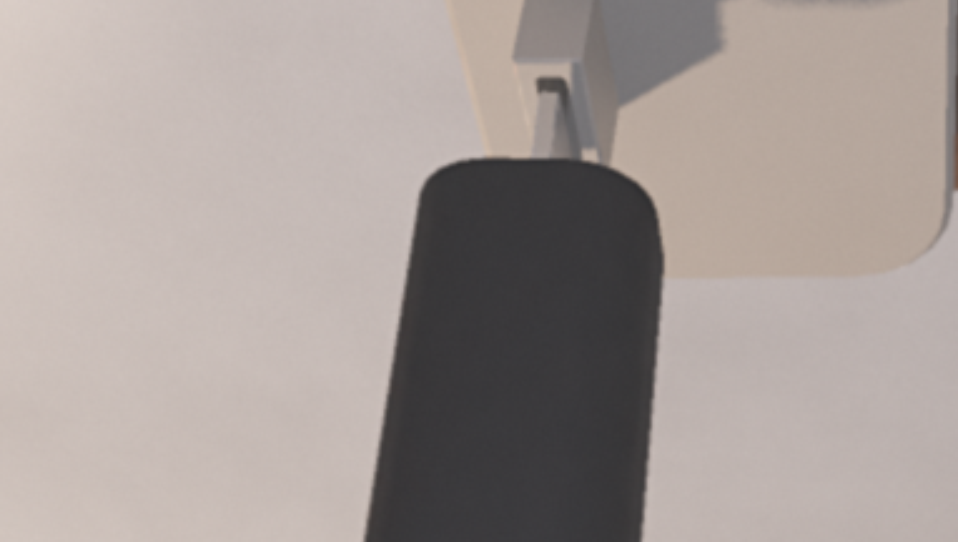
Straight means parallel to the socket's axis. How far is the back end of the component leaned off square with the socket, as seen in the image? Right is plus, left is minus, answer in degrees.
2.7°
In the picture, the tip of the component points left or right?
left
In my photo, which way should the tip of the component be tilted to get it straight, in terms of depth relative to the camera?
Away from the camera
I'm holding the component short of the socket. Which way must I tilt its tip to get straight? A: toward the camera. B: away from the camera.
B
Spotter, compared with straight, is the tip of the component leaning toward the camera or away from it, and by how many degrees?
Toward the camera, 7.9°
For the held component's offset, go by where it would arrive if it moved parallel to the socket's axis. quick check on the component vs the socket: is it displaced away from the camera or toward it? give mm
toward the camera, 1 mm
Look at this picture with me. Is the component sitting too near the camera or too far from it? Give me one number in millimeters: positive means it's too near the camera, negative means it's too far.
+1 mm
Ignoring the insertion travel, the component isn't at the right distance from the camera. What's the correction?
Move it farther from the camera.
